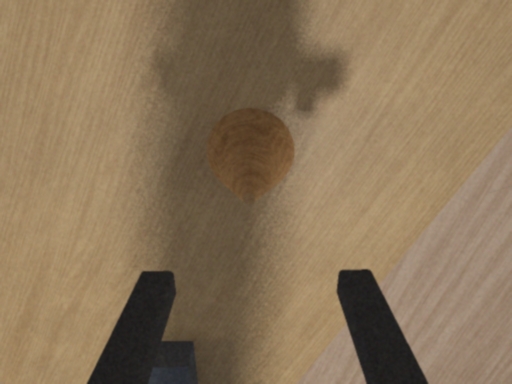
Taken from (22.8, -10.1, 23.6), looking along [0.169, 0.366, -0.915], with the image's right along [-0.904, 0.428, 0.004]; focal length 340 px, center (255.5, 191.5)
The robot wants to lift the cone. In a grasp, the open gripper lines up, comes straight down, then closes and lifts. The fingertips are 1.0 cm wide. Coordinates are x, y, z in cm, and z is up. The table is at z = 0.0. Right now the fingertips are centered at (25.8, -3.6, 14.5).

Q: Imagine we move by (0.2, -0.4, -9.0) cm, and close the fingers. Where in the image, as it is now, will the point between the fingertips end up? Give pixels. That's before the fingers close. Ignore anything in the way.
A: (249, 176)

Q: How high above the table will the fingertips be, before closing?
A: 5.5 cm

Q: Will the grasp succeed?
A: Yes
